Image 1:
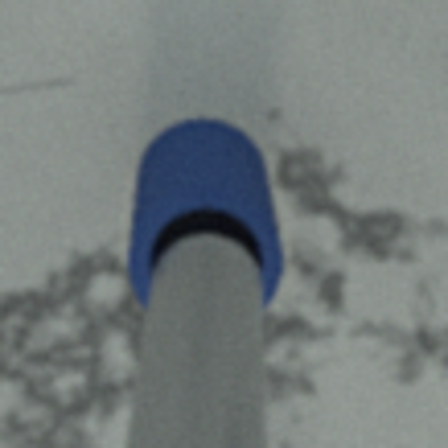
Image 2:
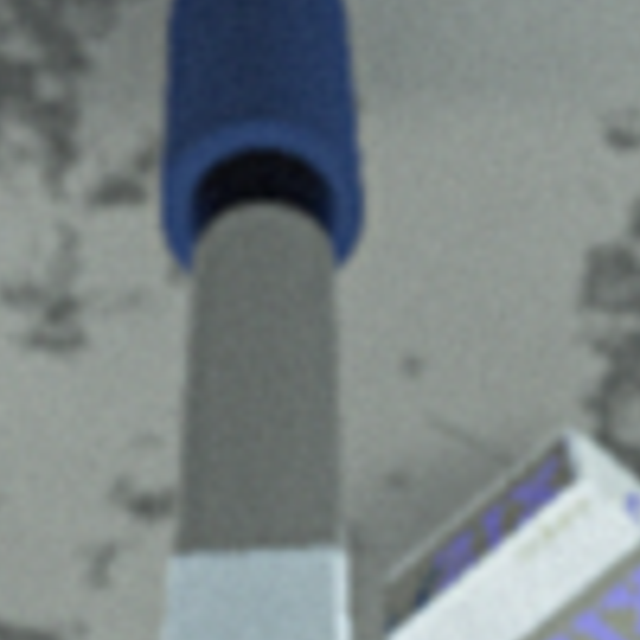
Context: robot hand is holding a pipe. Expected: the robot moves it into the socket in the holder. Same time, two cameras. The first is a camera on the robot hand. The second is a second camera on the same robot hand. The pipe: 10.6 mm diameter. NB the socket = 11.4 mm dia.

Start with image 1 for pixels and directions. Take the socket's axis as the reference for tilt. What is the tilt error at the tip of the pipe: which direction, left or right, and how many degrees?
Right, 2°
